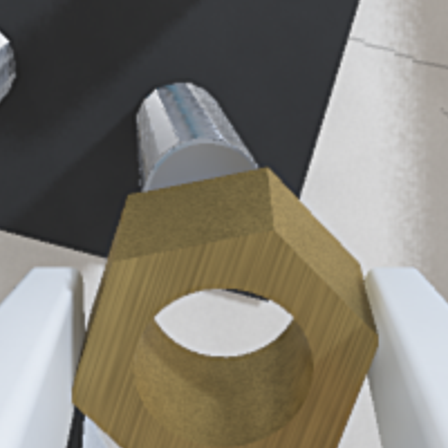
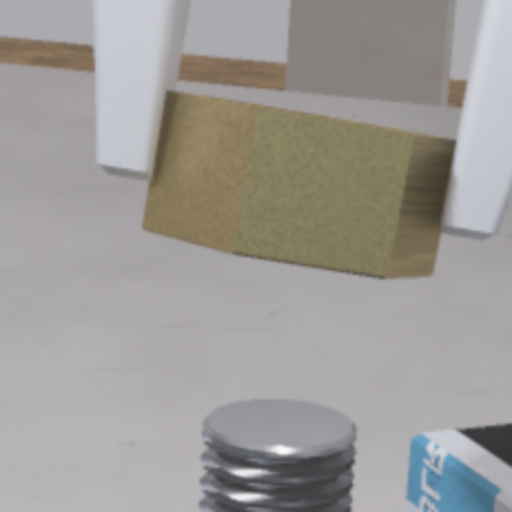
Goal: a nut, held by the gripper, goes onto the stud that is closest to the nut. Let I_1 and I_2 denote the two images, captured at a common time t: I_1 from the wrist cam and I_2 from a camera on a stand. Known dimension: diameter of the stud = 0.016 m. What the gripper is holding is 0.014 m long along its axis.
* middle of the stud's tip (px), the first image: (205, 201)
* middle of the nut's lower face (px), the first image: (223, 288)
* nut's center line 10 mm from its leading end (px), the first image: (223, 345)
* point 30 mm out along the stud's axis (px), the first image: (235, 288)
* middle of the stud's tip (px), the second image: (280, 422)
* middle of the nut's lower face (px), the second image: (288, 254)
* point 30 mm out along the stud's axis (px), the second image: (297, 120)
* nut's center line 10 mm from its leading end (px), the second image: (306, 152)
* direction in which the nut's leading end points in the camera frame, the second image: [-0.17, 0.96, 0.23]
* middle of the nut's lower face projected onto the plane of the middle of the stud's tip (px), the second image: (279, 405)
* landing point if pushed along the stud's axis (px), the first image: (209, 242)
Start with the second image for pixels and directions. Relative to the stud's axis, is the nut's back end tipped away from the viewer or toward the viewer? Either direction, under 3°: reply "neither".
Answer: away
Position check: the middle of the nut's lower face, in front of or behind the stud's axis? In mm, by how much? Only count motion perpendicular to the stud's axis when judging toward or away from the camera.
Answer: 5.2 mm behind
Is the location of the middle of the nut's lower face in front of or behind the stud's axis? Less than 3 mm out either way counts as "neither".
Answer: behind
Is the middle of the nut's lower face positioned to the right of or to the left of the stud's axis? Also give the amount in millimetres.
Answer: 0.2 mm left
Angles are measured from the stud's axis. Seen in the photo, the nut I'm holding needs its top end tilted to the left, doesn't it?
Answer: Yes
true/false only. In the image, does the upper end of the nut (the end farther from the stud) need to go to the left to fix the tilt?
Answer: true
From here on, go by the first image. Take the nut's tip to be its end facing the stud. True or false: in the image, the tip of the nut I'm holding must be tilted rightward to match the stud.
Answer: False
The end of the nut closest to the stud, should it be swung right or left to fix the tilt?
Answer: It should be swung left.
